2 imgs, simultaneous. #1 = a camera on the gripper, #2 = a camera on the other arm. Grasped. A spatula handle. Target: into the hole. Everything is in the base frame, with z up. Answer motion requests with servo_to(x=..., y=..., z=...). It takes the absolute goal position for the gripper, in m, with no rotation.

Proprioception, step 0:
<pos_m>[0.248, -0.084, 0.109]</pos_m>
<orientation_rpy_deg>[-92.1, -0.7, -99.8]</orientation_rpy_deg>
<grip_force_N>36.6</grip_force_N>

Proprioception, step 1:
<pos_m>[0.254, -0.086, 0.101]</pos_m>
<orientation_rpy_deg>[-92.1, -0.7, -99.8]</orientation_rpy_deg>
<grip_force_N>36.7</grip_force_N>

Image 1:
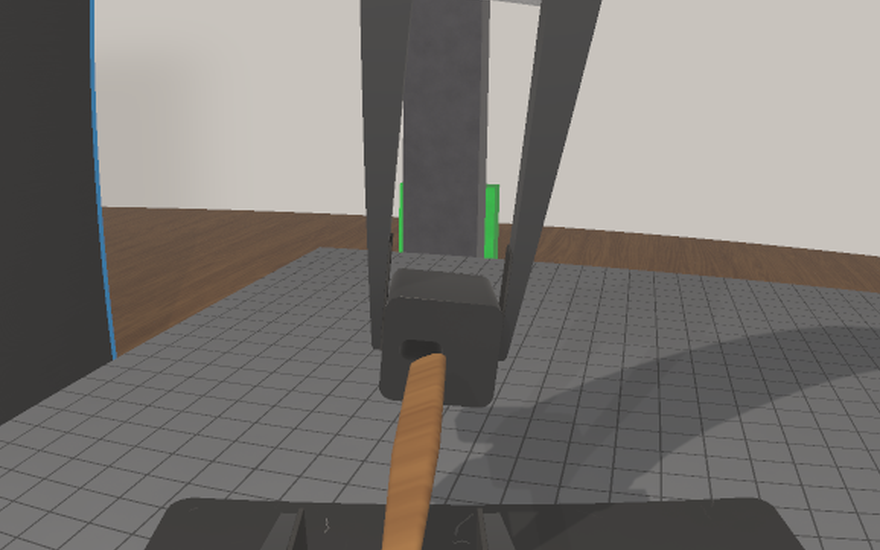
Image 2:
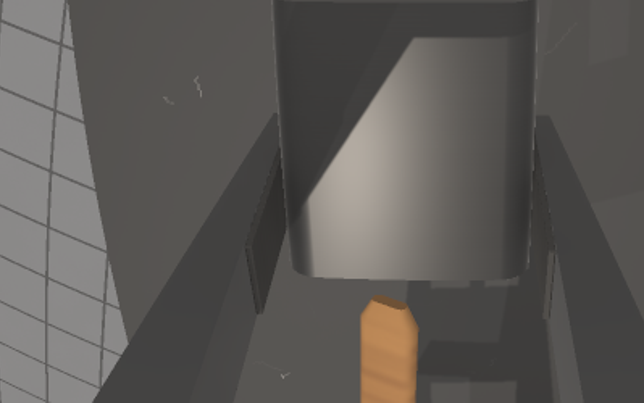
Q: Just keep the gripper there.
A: servo_to(x=0.254, y=-0.086, z=0.101)
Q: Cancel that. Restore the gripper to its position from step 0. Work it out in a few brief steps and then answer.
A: Now at [0.254, -0.086, 0.101]
Move by [-0.006, 0.002, 0.008]
x: 0.254 - 0.006 = 0.248
y: -0.086 + 0.002 = -0.084
z: 0.101 + 0.008 = 0.109
=> servo_to(x=0.248, y=-0.084, z=0.109)
